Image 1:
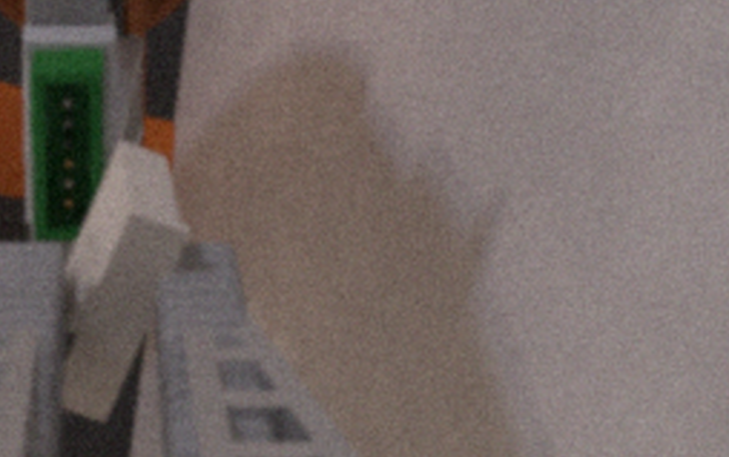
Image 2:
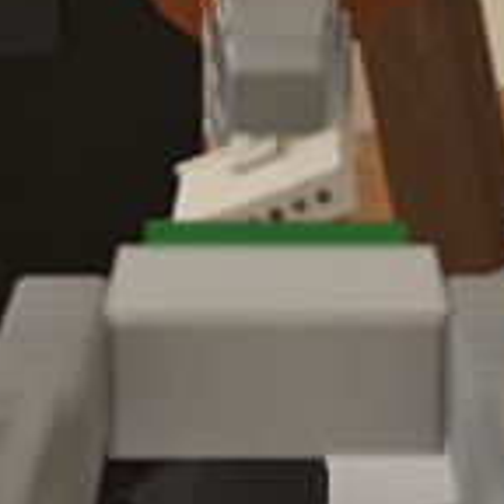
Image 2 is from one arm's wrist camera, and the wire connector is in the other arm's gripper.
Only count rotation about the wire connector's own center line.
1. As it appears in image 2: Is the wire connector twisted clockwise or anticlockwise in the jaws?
Anticlockwise
